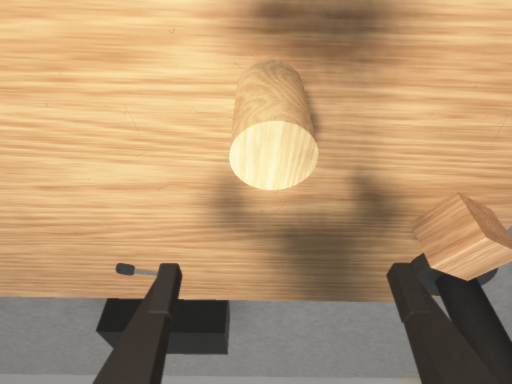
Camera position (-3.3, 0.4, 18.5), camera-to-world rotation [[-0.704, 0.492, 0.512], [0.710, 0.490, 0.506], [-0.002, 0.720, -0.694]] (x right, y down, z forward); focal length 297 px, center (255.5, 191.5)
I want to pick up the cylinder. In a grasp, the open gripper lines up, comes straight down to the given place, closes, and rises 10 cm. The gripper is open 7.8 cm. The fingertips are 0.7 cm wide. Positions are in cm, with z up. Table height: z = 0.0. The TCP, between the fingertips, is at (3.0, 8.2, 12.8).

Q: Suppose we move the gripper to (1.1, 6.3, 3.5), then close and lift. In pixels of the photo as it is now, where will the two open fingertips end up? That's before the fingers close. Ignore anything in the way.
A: (203, 83) and (351, 83)

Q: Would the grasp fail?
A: Yes.
